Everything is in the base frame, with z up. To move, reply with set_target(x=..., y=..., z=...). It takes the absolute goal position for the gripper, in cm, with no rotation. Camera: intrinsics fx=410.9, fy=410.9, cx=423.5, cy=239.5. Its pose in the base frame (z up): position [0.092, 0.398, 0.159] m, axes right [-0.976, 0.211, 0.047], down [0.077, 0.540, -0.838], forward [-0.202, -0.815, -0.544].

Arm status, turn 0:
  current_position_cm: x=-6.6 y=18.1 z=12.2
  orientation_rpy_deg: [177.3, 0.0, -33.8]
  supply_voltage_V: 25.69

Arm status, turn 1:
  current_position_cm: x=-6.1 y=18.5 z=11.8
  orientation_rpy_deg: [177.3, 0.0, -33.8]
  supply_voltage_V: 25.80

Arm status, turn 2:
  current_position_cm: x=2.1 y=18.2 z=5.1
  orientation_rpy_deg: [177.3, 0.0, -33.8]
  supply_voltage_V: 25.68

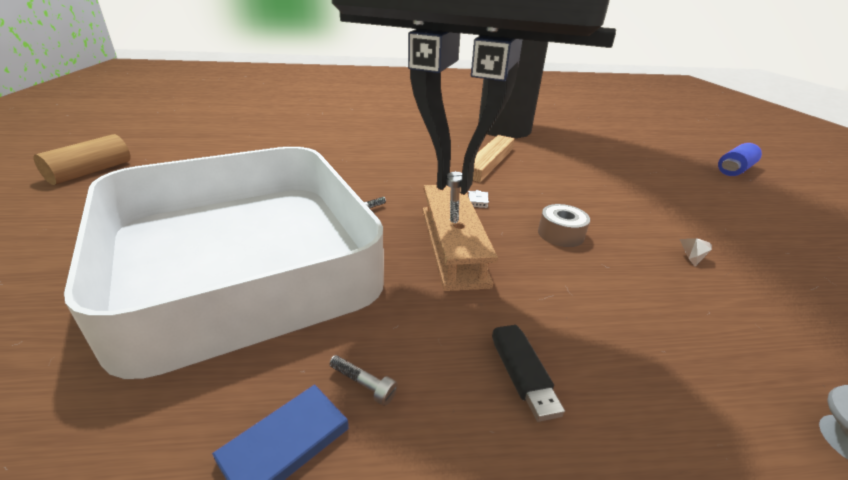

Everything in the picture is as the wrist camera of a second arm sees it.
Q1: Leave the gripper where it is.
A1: set_target(x=2.1, y=18.2, z=5.1)
